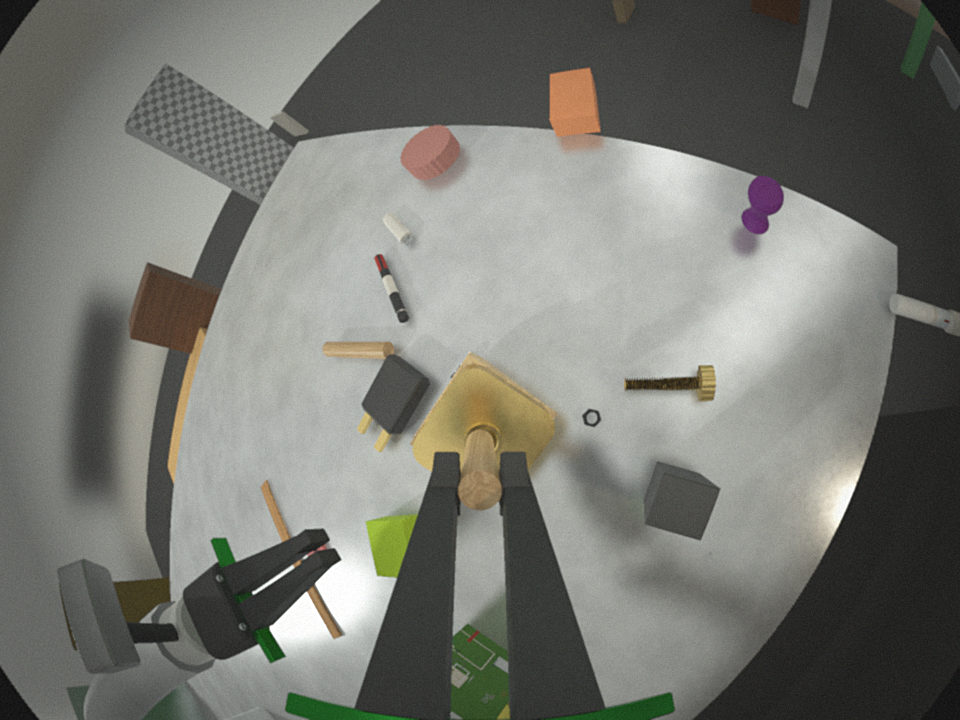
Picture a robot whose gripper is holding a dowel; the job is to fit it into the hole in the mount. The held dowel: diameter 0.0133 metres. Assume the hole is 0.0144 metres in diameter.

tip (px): x=479, y=442
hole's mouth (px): x=483, y=442
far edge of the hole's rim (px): x=483, y=455
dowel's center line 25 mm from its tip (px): x=479, y=454
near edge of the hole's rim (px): x=483, y=429
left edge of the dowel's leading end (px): x=466, y=442
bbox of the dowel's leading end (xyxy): [466, 429, 493, 455]
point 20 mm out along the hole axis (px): x=483, y=456
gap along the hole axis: 5.6 mm
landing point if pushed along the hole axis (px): x=480, y=438
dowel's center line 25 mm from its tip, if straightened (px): x=479, y=461
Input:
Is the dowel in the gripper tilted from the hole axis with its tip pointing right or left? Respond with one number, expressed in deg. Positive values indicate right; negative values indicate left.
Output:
0
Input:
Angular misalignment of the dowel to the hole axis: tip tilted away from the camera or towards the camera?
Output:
away
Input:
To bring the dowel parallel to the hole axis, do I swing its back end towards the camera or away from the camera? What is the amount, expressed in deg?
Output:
8° away
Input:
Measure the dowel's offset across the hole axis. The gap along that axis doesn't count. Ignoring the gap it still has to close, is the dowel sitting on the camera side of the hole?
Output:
Yes
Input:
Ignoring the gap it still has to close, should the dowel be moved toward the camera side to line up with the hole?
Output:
No
